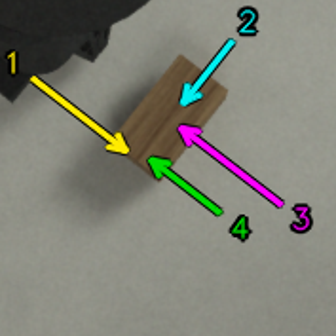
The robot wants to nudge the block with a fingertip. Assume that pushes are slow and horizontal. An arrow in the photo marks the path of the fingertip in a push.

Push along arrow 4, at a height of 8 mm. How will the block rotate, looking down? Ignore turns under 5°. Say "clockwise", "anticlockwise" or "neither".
clockwise
